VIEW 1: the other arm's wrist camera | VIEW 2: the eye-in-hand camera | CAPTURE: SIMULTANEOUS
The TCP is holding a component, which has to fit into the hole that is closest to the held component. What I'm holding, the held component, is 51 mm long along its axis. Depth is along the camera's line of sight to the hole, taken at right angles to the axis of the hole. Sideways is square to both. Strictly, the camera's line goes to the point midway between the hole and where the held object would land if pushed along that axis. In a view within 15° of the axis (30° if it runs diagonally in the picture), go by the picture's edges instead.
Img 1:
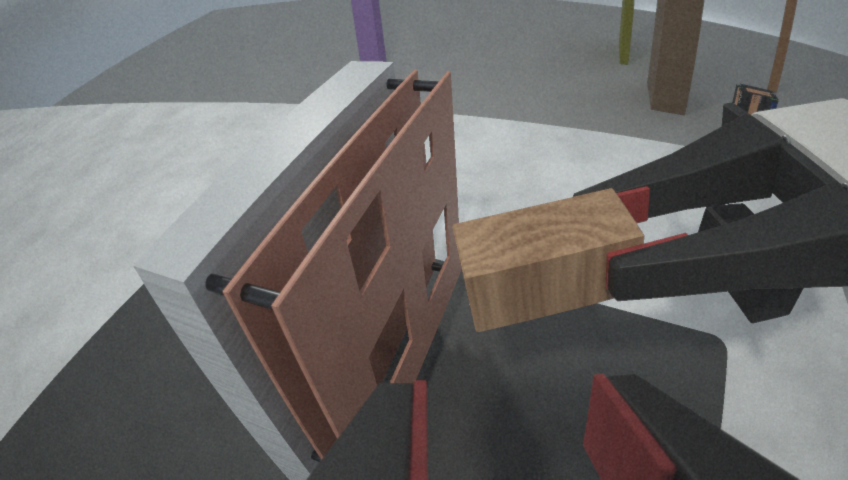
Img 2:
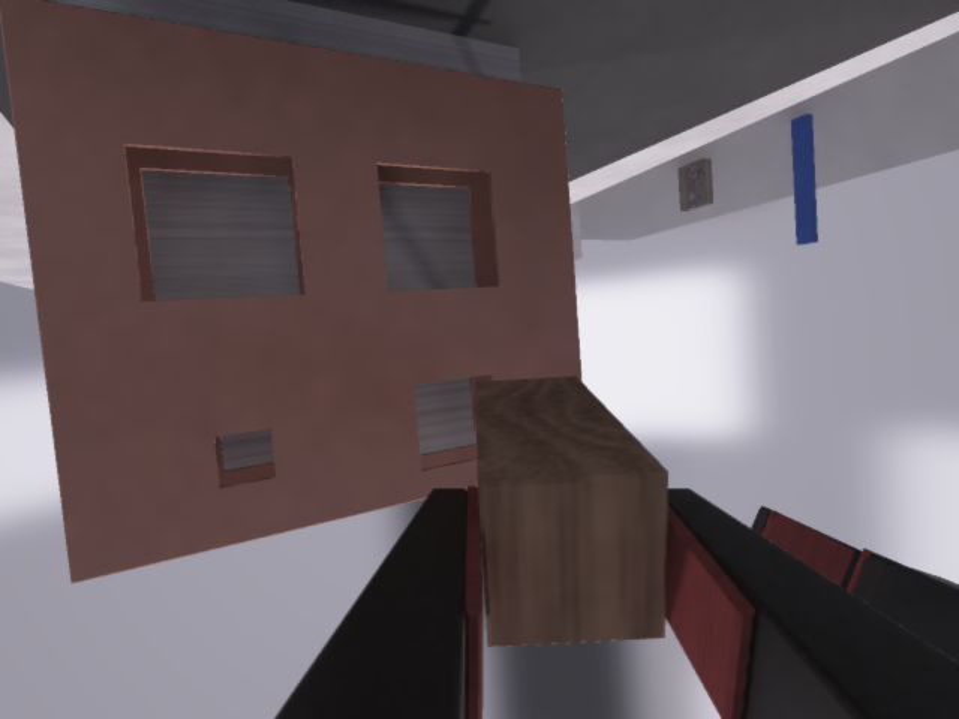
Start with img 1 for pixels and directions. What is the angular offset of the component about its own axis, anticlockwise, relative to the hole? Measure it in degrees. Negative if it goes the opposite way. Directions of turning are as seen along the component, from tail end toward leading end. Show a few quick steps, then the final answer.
Across its leading end, its midline runs from (458, 253) to (470, 306)
Matched to the hole, that would run from (458, 254) to (470, 305)
So it's rolled about 0°
=> 0
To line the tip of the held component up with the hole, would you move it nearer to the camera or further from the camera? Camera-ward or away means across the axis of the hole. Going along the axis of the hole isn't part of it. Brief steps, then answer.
Img 1: leading end at (463, 278), hole at (370, 243)
Img 2: leading end at (527, 426), hole at (458, 421)
Let g be the gap along the axis, d the offset away from img 1's camera, and s the offset downward in img 1
s ≈ 5.3 mm
In img 1 it looks 28.8 mm out along the axis: 0.92 g + 0.4 d - 0.01 s = 28.8
In img 2 it looks 15.7 mm out along the axis: 0.42 g - 0.86 d + 0.28 s = 15.7
Solving: g = 31.8 mm, d = -1.0 mm
=> Further
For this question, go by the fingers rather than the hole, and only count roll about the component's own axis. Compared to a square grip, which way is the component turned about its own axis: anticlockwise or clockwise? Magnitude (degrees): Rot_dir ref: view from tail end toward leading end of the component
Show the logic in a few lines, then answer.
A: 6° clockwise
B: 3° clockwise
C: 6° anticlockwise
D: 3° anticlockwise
Across its leading end, its midline runs from (458, 253) to (470, 306)
Square in the fingers, that would run from (458, 255) to (469, 304)
So it's rolled about 3° anticlockwise
=> D
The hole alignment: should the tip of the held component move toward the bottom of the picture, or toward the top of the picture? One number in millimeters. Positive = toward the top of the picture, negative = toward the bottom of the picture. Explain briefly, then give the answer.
Leading end at (463, 278), hole at (370, 243)
Gap along the axis ≈ 31.9 mm
Pushed straight in, it lands at (366, 259)
Its miss has a component of 16.9 px toward the bottom of the picture
Scale that way ≈ 3.17 px/mm
Offset = 16.9 / 3.17 = 5.3 mm
=> 5.3
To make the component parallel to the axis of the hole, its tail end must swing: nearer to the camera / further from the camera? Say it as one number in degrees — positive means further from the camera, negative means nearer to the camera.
-13
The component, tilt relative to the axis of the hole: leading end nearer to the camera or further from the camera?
Nearer
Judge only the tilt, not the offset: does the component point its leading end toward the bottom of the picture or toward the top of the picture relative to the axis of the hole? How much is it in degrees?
Down, 23°
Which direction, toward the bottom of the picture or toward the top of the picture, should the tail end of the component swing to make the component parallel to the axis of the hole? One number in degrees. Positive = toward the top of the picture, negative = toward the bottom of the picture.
-23
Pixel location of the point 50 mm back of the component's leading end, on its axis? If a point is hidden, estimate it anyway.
(622, 240)
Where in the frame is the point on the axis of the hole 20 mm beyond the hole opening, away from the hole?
(430, 254)
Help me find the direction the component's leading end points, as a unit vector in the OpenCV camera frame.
[-0.97, 0.22, 0.06]
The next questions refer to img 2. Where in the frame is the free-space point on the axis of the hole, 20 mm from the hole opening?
(488, 433)
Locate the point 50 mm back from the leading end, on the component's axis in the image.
(573, 558)
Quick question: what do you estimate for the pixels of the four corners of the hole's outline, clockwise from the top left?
(414, 384), (492, 374), (498, 454), (421, 471)
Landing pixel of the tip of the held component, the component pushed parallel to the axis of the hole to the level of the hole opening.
(471, 408)
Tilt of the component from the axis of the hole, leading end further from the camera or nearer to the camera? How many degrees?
Further, 20°
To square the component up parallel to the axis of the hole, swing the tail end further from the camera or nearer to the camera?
Further
